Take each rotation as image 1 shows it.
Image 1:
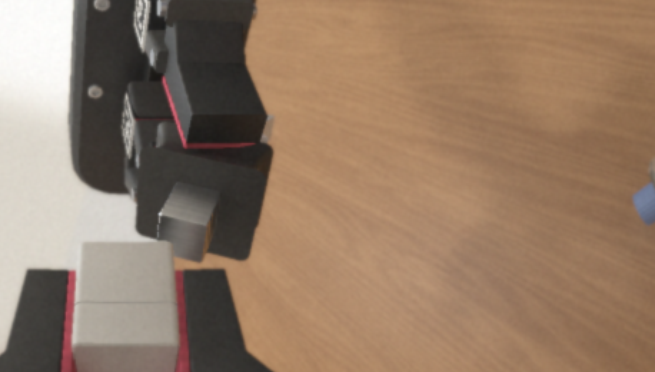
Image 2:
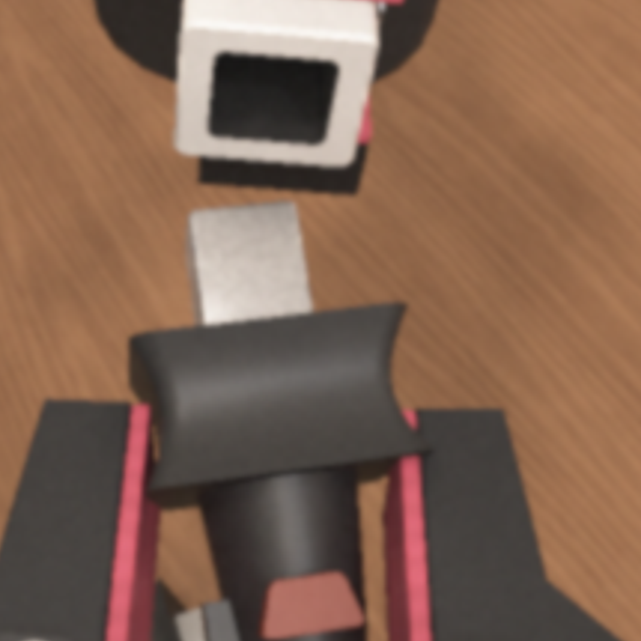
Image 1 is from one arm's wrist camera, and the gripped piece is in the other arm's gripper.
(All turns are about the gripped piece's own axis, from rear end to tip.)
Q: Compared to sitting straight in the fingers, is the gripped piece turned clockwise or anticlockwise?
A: anticlockwise
